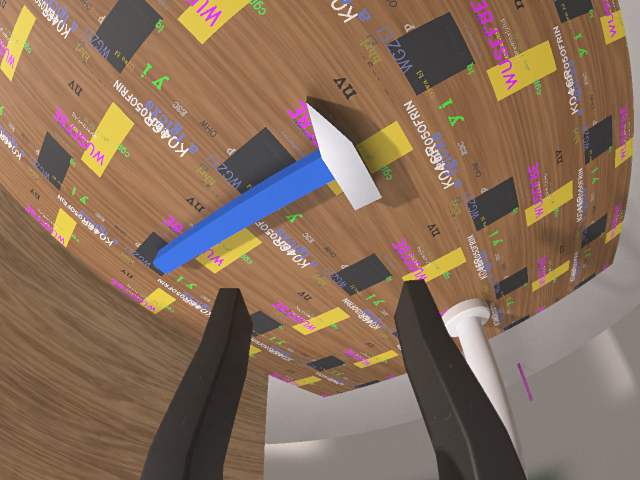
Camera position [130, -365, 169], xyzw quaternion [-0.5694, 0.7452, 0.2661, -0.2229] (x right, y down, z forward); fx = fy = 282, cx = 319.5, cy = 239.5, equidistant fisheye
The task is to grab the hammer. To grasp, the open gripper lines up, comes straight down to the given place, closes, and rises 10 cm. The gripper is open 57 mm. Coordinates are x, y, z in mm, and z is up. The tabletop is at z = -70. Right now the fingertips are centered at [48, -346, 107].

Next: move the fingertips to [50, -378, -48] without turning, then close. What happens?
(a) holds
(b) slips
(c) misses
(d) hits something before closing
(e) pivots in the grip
d

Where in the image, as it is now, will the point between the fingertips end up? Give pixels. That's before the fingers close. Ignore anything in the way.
[353, 133]

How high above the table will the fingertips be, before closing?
22 mm

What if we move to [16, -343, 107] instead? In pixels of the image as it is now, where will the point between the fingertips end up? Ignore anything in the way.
[334, 345]

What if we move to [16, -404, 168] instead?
[505, 445]

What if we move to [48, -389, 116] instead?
[444, 299]

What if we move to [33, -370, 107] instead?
[389, 315]
